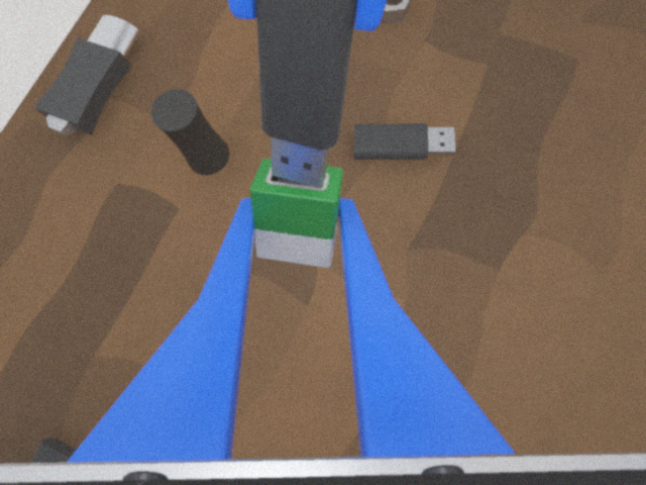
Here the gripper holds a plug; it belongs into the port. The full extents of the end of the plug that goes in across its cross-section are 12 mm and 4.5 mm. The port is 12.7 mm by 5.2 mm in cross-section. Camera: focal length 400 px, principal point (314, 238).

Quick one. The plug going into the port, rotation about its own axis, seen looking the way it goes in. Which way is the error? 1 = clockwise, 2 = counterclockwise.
1
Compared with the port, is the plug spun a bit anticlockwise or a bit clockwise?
clockwise
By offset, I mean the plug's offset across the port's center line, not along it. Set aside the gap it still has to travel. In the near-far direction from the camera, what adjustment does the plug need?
Move it farther from the camera.
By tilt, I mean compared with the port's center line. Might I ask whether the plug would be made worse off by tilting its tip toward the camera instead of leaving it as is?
No
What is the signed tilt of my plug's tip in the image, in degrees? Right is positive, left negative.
-2°
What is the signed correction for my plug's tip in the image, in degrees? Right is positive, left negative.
2°
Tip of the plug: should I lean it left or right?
Right.
